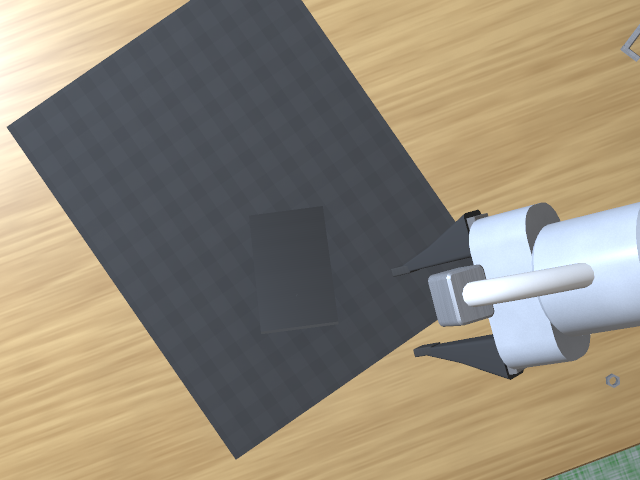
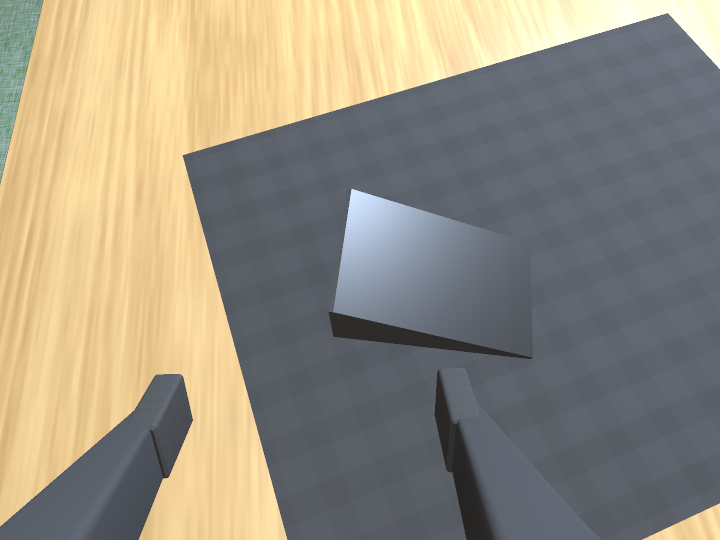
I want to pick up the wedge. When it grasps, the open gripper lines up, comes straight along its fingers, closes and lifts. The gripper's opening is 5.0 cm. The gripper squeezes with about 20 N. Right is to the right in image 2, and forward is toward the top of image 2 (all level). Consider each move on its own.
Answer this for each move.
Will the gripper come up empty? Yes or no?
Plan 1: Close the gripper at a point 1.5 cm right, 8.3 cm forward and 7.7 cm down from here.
Yes
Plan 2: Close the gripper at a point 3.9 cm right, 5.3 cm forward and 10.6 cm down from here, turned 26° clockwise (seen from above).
Yes
